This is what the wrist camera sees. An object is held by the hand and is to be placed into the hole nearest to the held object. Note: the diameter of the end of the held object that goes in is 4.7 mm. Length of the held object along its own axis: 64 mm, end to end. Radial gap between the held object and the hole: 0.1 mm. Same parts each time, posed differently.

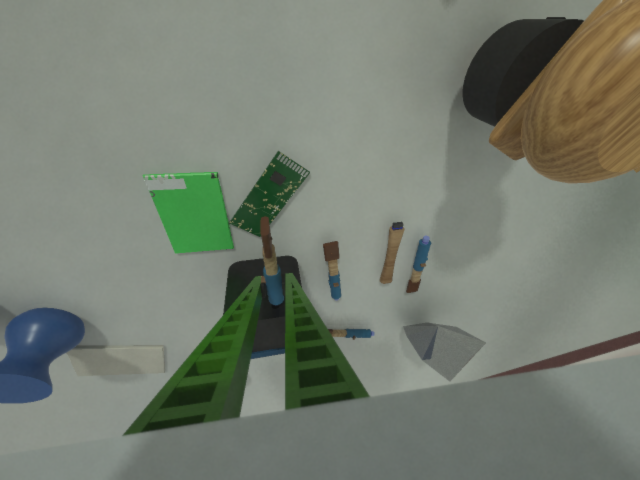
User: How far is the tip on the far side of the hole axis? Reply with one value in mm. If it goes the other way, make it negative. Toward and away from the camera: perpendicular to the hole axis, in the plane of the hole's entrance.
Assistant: 1.0

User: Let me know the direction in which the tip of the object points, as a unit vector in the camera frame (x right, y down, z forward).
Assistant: [-0.04, 0.67, 0.74]

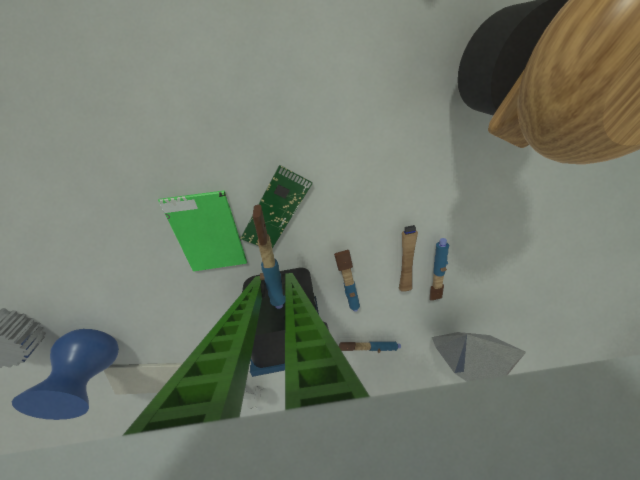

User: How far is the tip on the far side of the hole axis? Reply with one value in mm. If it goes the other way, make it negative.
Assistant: 3.6

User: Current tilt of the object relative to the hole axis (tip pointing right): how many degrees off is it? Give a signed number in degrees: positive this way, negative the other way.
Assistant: -2

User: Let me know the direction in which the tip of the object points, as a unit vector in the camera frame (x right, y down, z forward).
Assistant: [0.06, 0.80, 0.60]

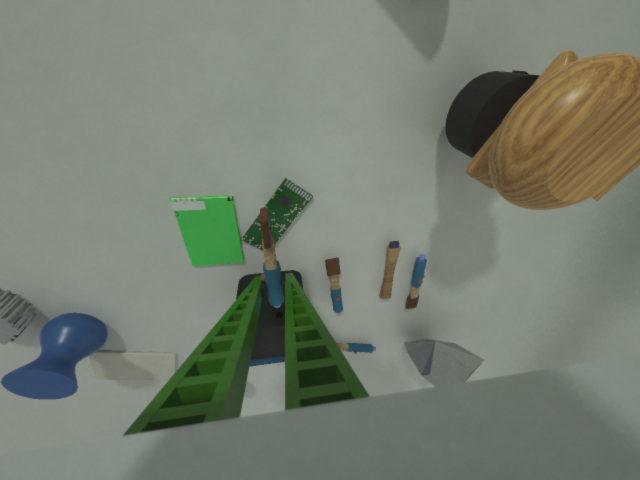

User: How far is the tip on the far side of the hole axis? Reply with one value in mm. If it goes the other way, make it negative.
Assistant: -7.9

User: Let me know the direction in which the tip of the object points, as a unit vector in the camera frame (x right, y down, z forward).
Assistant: [-0.01, 0.77, 0.64]

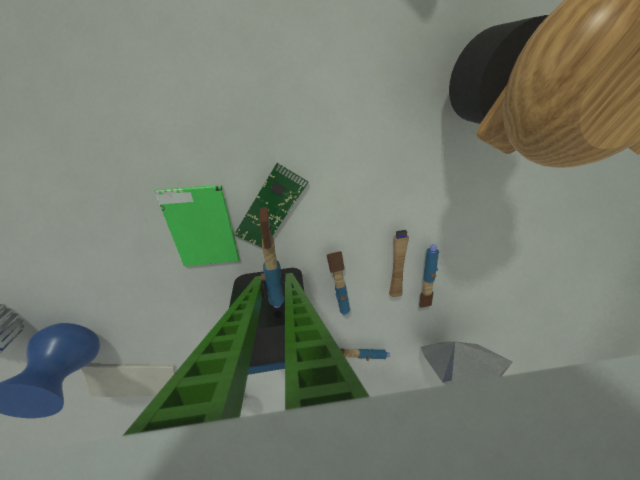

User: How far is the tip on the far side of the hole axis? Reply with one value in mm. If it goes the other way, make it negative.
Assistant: 2.3

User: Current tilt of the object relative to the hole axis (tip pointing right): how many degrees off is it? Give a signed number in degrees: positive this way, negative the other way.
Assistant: -2

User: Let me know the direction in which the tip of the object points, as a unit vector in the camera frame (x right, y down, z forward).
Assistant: [-0.01, 0.77, 0.64]

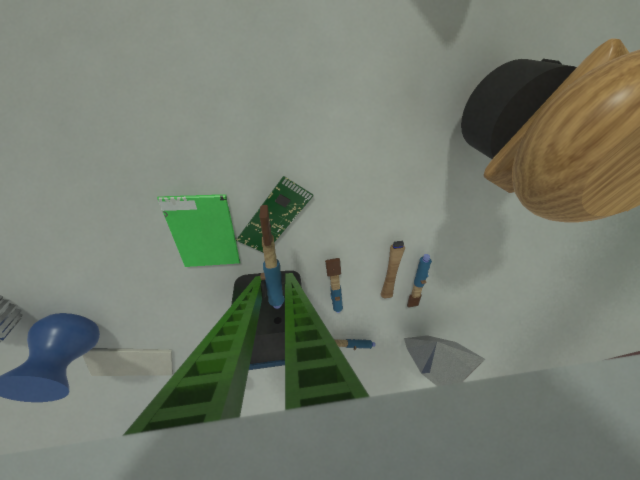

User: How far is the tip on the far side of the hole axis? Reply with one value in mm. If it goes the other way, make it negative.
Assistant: -0.6

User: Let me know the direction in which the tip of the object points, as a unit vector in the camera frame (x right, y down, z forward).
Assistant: [-0.01, 0.79, 0.61]

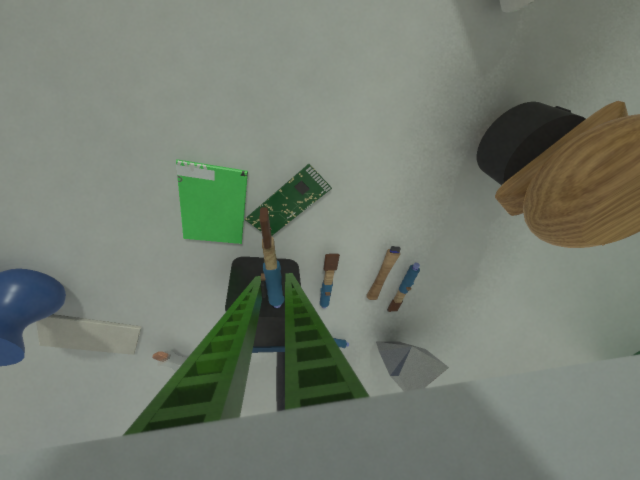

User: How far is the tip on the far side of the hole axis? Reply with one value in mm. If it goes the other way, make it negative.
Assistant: -5.4

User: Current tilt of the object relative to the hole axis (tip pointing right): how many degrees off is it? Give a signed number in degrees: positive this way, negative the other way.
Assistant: 12

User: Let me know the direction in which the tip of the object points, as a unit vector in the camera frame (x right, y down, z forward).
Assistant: [-0.01, 0.77, 0.64]

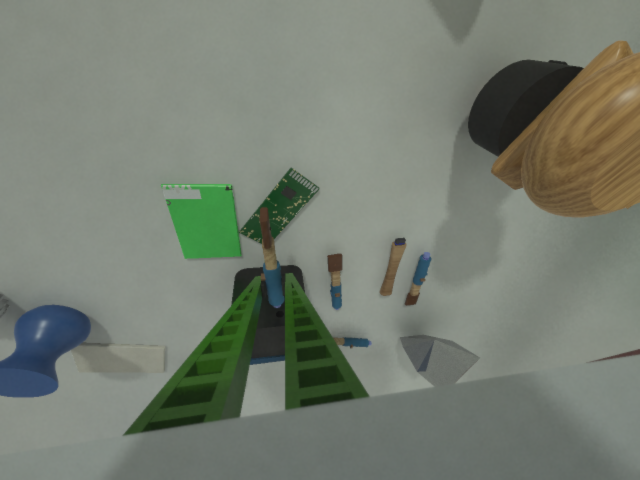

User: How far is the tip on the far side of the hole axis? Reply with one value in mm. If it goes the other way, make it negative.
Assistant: -0.9

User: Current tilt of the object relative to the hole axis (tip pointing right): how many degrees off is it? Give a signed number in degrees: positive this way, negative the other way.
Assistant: 2

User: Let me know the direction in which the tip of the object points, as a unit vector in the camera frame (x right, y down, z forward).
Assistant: [-0.01, 0.77, 0.64]

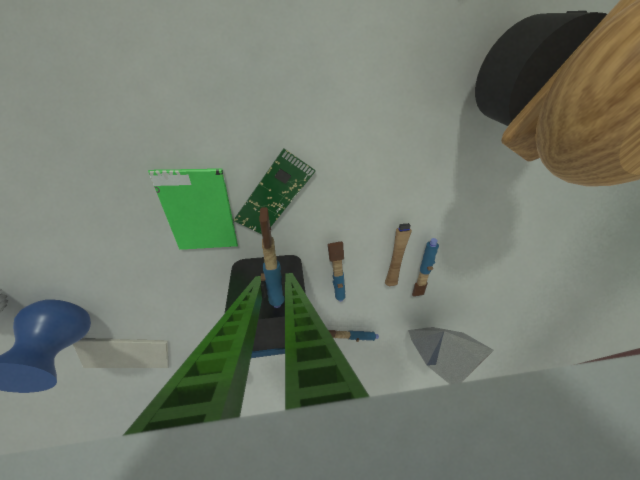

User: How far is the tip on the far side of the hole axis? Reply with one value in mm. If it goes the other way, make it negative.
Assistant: 0.0

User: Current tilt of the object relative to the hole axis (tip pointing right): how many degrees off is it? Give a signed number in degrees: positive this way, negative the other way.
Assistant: 0

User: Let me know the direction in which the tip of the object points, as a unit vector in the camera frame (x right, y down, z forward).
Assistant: [-0.01, 0.77, 0.64]
